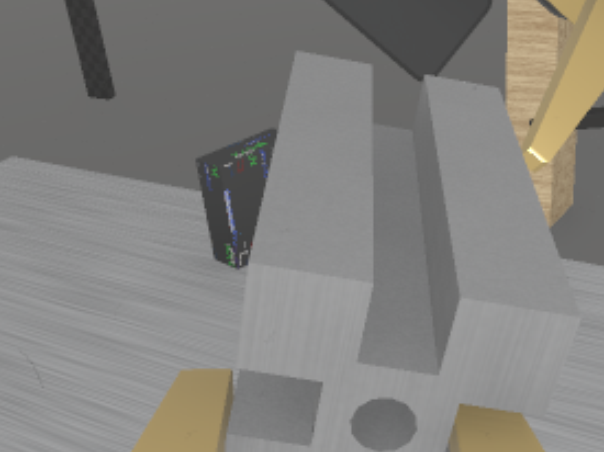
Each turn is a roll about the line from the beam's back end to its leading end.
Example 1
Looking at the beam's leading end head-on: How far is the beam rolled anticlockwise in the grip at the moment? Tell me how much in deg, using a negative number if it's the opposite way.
10
